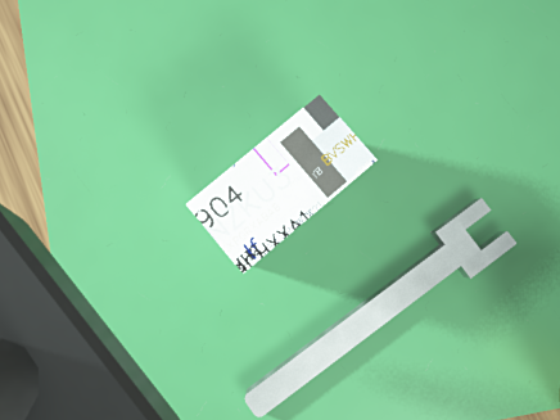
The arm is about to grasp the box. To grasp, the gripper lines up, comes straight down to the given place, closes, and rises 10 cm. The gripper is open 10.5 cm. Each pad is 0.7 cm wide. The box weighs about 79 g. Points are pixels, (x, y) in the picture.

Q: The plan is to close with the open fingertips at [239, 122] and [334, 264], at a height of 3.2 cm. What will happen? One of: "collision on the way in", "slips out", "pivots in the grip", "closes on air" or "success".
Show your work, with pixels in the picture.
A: Way in: clear.
The fingers overlap it by 4.7 cm from their tips.
Width at the pads: 4.5 cm
Once gripped, the pads press on it about 5° from head-on.
Weight: about 79 g
Center of mass: [279, 190], 0.4 cm horizontally from the middle of where it's gripped
The pads can hold that.
Answer: success
